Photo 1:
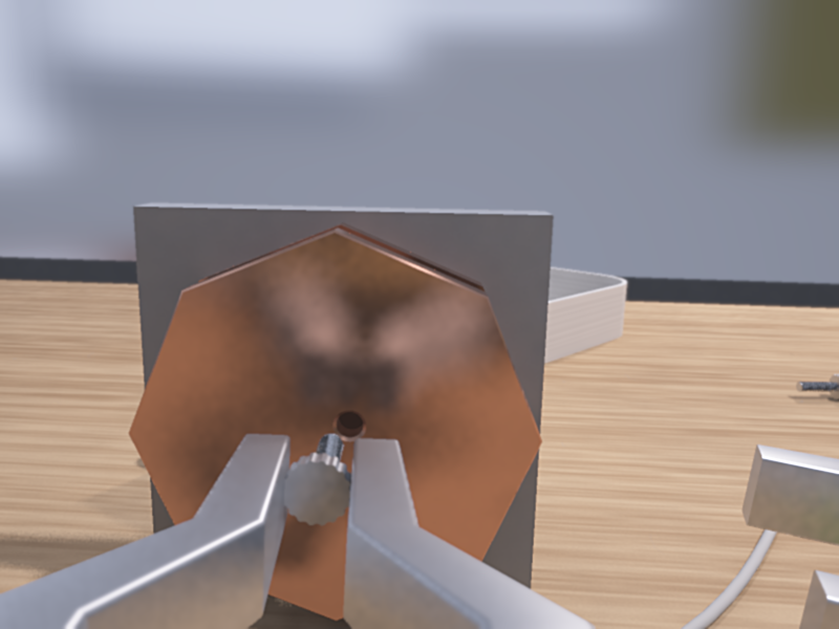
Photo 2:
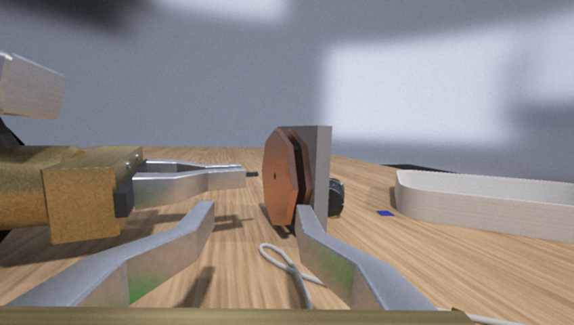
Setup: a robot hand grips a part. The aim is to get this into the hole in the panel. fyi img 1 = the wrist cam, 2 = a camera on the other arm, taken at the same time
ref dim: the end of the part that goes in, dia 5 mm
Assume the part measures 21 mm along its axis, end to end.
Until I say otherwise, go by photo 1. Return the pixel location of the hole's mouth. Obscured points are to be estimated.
(349, 426)
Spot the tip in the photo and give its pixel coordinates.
(331, 444)
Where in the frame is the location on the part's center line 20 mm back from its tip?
(317, 490)
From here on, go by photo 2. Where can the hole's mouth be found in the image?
(274, 175)
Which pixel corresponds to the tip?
(257, 174)
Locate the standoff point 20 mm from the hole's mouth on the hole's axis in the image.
(252, 176)
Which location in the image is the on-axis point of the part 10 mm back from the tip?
(246, 174)
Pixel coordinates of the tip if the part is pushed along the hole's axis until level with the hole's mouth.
(273, 173)
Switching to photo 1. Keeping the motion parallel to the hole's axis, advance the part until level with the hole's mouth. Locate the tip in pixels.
(339, 417)
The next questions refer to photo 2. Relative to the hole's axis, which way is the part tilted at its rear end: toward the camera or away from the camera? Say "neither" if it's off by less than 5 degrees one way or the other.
neither
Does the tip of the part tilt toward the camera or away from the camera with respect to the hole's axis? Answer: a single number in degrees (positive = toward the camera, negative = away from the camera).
0
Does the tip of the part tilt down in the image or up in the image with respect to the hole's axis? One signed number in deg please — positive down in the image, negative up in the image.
0
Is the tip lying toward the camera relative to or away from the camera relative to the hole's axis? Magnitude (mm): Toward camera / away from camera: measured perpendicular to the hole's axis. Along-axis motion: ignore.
Away, 1.8 mm
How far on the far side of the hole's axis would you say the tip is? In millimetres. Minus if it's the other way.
1.8
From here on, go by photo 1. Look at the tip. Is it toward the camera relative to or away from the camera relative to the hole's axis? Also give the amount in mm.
Toward, 1.2 mm
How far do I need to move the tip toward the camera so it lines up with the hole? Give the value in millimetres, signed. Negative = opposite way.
-1.2
